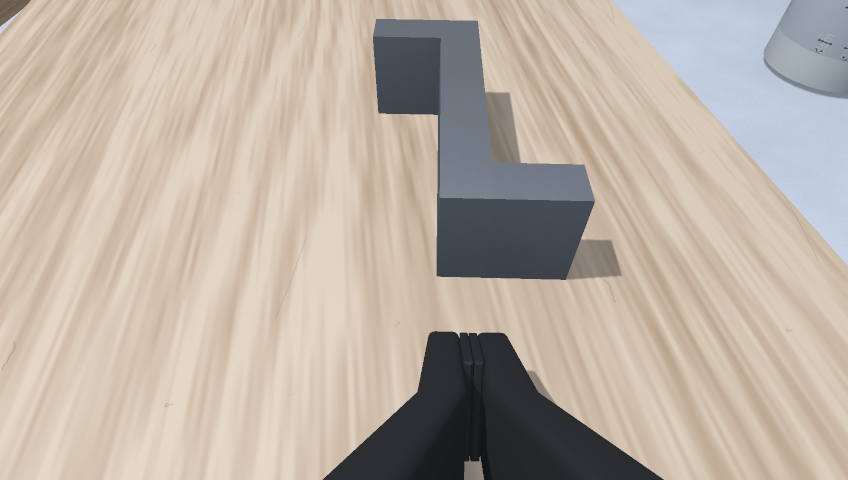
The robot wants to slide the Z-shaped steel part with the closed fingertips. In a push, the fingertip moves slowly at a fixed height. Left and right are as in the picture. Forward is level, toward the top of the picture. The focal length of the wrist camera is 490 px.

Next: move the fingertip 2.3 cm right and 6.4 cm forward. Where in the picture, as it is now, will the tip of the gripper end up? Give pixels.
[523, 197]

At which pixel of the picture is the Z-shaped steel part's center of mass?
[459, 133]

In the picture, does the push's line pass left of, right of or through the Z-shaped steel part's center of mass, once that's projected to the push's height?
Right of it

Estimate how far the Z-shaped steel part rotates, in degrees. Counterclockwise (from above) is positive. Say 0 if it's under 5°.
11

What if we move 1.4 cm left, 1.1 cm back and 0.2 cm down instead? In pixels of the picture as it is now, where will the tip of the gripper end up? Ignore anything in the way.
[408, 424]

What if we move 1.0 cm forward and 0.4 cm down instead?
[463, 348]

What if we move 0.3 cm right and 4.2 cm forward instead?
[467, 247]
